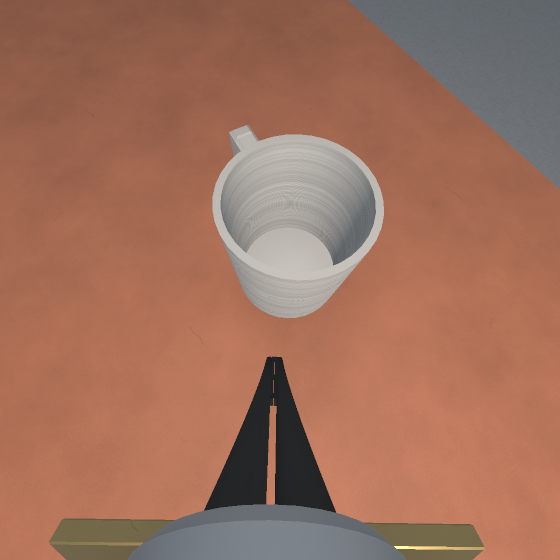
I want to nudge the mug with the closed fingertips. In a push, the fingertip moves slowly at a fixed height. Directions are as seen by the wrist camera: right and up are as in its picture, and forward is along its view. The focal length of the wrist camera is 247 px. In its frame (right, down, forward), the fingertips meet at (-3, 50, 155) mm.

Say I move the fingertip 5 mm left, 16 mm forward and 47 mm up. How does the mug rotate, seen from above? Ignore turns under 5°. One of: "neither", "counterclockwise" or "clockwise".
clockwise
